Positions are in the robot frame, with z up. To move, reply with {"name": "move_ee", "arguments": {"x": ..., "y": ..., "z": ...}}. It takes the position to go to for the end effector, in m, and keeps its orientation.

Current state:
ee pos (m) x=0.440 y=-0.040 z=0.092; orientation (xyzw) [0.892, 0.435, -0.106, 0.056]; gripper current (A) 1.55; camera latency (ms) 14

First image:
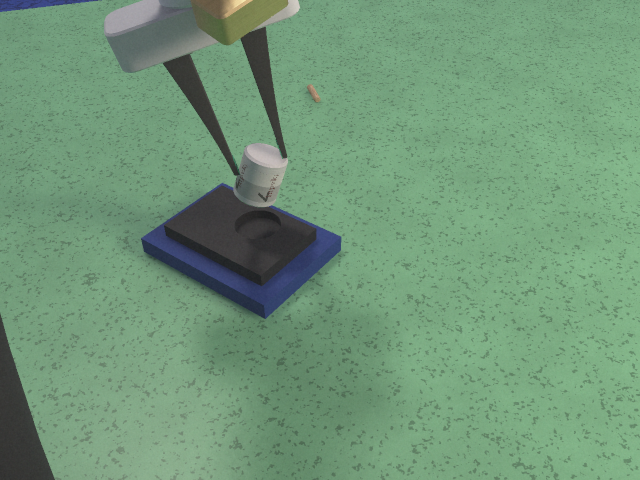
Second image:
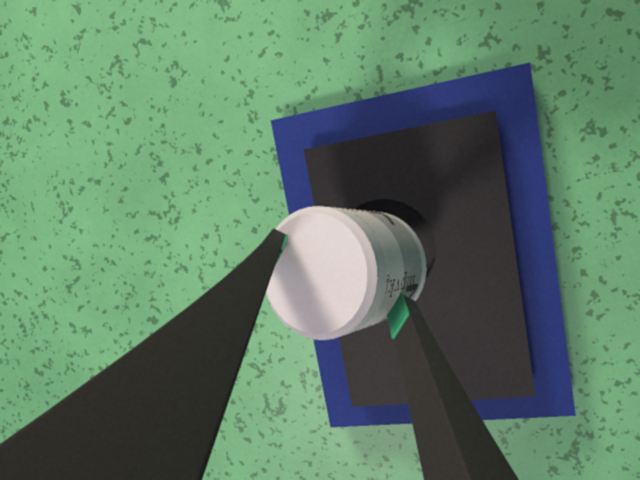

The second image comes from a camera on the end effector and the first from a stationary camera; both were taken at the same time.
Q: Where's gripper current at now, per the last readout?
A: 1.55 A

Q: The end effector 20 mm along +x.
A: {"name": "move_ee", "arguments": {"x": 0.460, "y": -0.040, "z": 0.092}}
